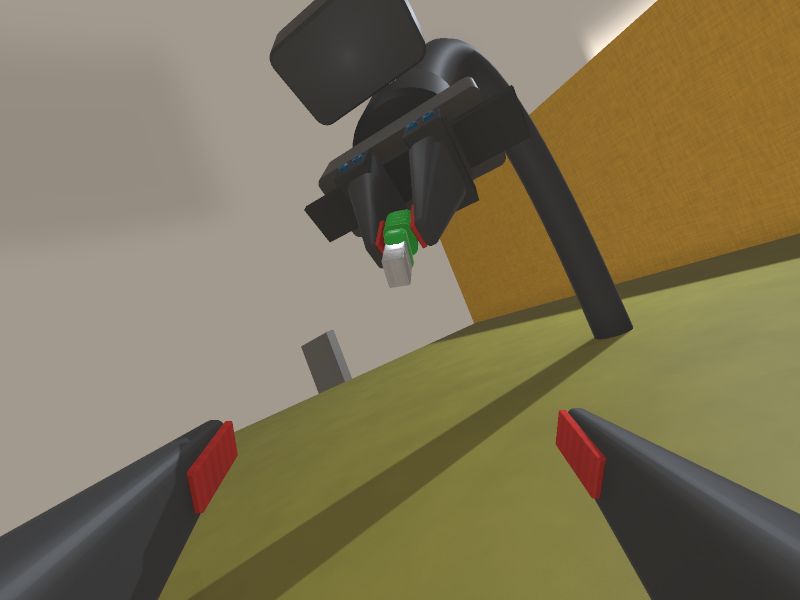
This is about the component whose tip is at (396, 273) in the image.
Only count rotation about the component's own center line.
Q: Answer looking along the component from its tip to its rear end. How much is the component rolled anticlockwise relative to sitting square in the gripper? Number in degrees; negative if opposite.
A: -17.1
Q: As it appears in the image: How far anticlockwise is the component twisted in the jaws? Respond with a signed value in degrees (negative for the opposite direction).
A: -17.1
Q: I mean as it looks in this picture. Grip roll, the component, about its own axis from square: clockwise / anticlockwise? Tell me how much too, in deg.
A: Clockwise, 17.1°
